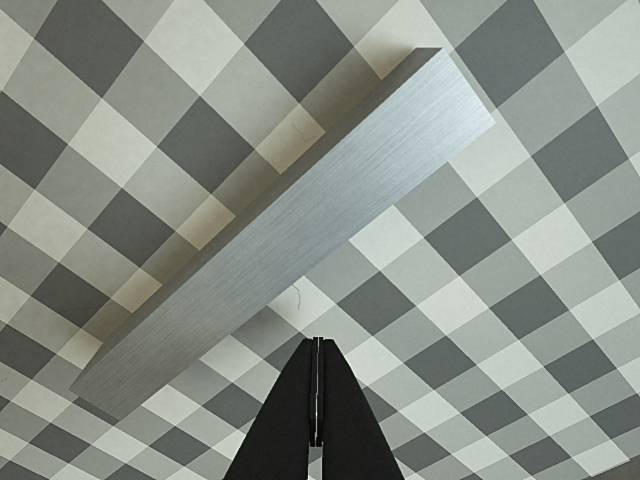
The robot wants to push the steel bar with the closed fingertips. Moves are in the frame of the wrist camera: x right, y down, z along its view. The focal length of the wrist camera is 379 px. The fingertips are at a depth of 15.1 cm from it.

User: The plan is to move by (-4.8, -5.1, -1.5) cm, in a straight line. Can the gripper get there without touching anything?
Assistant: No
